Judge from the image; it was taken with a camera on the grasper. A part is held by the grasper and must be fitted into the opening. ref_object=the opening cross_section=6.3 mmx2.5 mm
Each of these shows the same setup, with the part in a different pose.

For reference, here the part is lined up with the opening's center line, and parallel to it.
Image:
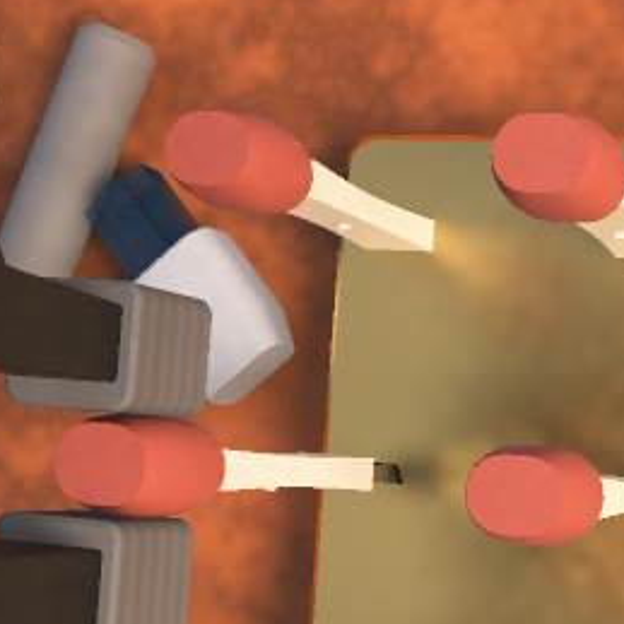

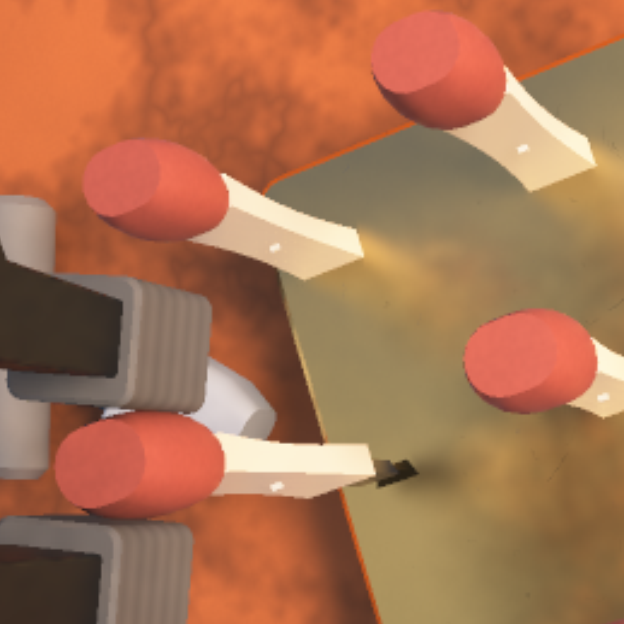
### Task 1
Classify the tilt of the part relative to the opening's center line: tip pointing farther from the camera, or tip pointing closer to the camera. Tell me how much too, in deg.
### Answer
0°
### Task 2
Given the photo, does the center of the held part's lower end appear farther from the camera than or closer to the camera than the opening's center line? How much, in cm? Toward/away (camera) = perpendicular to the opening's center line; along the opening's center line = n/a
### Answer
0.0 cm
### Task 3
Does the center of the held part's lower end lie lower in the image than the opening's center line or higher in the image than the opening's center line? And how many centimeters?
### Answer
0.0 cm
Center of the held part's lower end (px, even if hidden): (381, 472)
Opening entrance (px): (395, 472)
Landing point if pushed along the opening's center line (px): (394, 473)

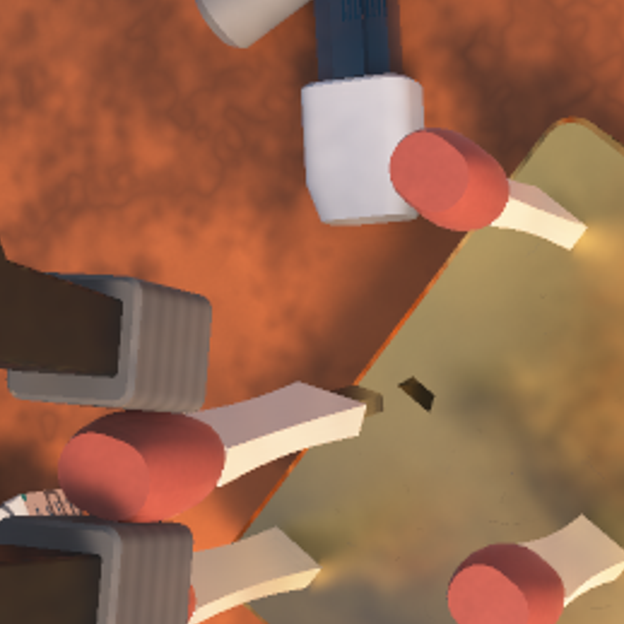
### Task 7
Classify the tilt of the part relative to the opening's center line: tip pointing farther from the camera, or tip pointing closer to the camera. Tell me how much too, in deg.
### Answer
Farther, 1°
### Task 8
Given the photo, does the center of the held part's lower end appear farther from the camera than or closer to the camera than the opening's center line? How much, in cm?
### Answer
0.0 cm
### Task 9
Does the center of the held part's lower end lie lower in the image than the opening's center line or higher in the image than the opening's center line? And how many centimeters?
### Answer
0.0 cm
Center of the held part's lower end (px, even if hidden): (369, 395)
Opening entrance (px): (418, 392)
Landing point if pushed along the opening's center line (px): (417, 393)
